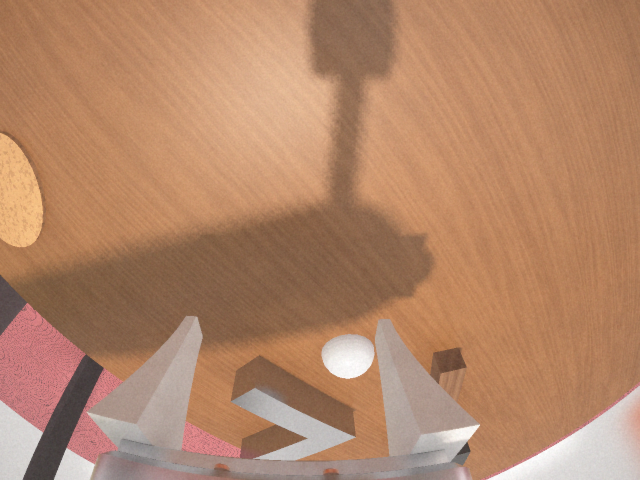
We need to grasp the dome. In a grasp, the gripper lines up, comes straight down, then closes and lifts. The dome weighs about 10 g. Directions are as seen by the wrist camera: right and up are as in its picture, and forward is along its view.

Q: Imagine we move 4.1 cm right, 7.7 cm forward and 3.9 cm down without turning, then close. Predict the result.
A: It's held firmly, and lifts cleanly.

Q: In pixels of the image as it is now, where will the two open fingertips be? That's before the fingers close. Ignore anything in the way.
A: (294, 352) and (411, 349)

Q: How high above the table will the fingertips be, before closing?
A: 0.5 cm
